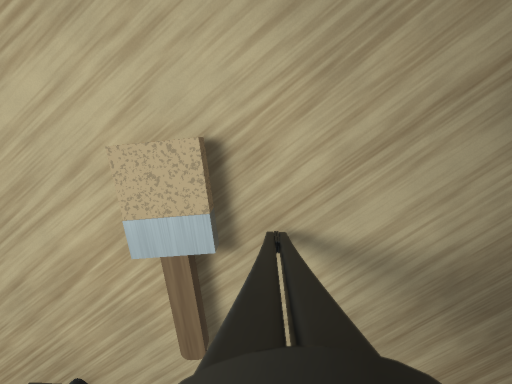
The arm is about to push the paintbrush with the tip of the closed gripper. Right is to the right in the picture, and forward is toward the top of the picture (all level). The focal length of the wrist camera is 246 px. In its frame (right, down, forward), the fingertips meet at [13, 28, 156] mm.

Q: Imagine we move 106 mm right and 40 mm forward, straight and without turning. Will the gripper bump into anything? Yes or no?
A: No
